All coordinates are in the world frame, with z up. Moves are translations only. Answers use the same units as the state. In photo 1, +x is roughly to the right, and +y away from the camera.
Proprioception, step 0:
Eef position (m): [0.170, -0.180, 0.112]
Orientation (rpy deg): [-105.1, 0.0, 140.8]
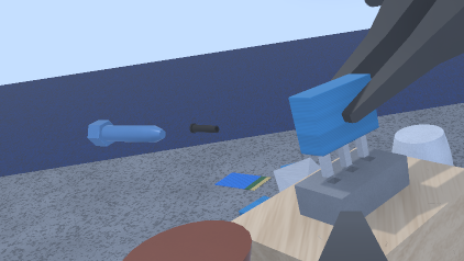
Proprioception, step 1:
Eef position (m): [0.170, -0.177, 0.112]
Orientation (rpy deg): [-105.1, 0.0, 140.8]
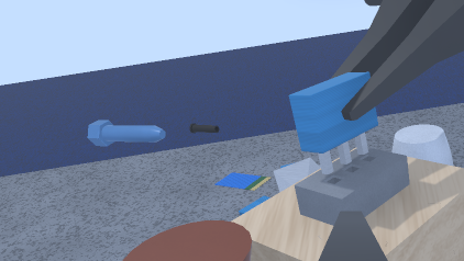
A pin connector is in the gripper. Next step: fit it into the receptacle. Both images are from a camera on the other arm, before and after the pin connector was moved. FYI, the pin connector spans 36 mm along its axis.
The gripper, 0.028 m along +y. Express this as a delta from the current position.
[0.000, 0.028, 0.000]
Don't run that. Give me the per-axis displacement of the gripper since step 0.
[0.000, 0.003, 0.000]
